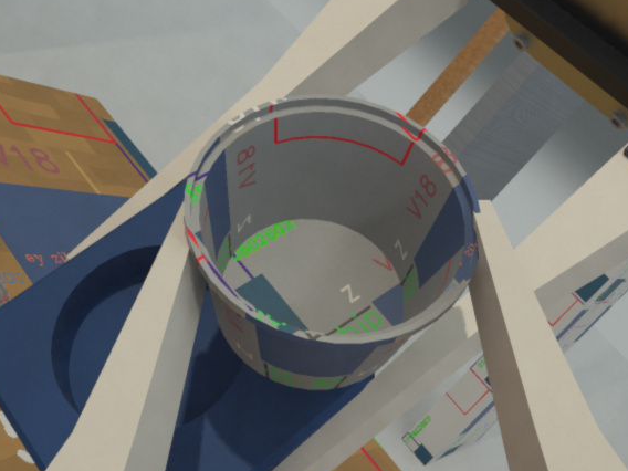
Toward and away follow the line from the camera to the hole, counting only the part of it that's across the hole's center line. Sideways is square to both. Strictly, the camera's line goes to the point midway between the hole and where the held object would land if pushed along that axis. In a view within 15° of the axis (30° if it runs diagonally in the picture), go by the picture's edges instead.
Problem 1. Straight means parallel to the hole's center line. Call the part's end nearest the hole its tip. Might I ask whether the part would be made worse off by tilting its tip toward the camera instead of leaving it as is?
Yes
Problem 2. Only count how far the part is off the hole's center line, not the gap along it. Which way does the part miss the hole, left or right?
right
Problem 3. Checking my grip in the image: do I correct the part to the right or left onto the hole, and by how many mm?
Left, 32.0 mm
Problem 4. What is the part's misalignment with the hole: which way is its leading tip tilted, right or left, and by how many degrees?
Left, 12.9 degrees
